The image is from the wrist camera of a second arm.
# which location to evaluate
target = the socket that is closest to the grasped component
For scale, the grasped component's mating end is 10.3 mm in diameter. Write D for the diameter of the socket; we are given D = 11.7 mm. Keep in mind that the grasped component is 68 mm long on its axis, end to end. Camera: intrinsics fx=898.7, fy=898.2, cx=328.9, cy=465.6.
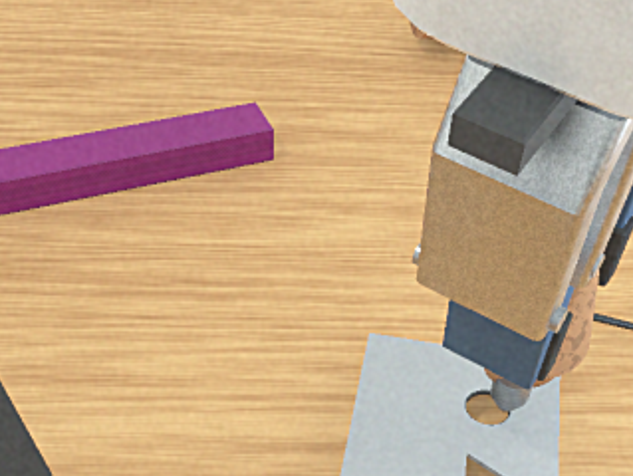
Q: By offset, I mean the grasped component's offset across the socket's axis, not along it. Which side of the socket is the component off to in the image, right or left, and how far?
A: Right, 4.4 mm

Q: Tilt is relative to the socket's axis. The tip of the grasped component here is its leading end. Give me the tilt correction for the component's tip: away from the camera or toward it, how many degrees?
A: Toward the camera, 7°
